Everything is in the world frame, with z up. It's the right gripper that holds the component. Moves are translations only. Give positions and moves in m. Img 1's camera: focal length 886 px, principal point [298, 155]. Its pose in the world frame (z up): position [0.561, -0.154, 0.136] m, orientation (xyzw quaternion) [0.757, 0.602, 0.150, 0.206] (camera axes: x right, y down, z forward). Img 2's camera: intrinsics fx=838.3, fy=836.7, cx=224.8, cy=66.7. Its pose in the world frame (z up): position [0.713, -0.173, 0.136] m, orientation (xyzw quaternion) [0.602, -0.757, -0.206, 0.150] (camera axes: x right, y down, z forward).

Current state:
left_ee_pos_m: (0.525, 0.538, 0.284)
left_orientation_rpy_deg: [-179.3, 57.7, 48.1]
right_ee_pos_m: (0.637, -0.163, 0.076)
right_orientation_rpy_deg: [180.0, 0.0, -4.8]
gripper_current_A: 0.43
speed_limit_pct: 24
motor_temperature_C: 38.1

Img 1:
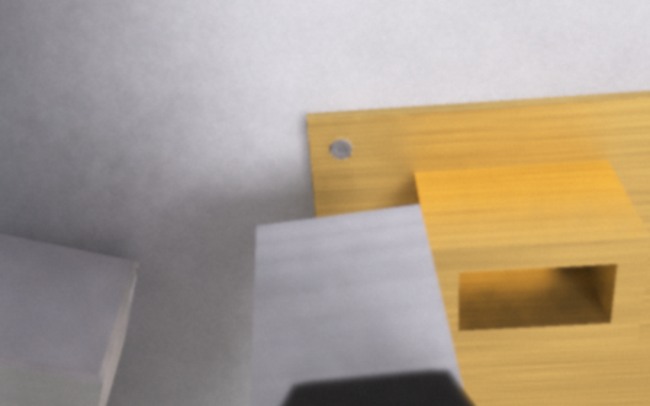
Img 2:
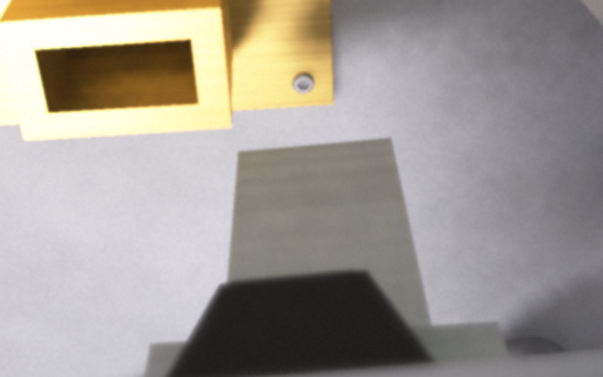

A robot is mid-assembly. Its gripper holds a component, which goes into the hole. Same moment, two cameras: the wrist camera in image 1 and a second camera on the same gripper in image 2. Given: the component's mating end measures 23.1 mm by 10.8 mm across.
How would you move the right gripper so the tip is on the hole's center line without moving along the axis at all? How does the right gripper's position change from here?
(0.020, 0.027, 0.000)
